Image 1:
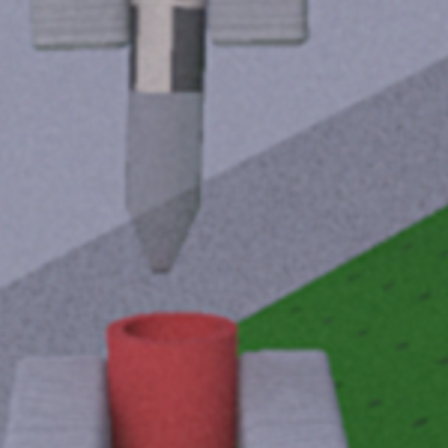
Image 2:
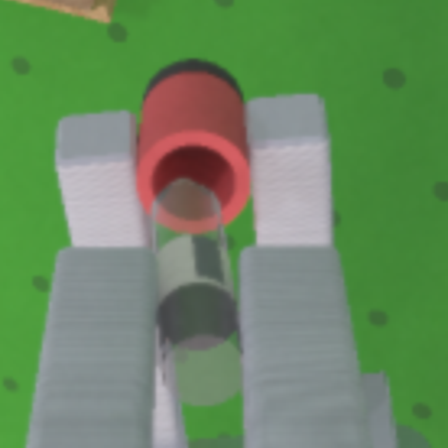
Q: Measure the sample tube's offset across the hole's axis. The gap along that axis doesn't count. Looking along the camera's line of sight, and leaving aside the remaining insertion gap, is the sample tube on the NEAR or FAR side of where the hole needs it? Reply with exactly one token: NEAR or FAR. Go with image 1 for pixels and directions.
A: FAR
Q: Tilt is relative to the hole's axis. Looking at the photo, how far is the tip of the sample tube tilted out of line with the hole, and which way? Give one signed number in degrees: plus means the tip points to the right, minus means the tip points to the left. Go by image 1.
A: -3.4°
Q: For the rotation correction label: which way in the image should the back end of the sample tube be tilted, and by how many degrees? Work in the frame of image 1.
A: Left, 3.4°
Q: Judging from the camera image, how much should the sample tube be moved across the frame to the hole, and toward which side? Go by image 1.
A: 1.4 mm toward the right
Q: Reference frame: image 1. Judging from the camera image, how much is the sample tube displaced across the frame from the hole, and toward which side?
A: 1.4 mm toward the left
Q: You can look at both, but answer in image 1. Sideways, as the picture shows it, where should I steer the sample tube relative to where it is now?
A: Further right
